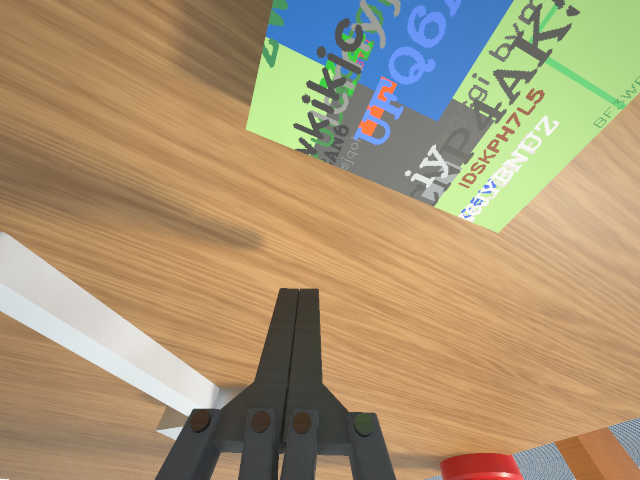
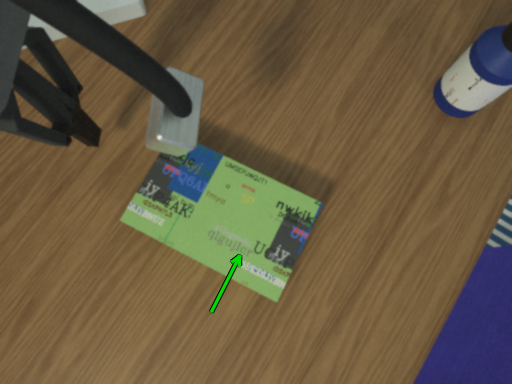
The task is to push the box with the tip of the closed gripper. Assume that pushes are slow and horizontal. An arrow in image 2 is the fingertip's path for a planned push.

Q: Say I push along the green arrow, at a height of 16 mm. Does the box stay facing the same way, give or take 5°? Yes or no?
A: No
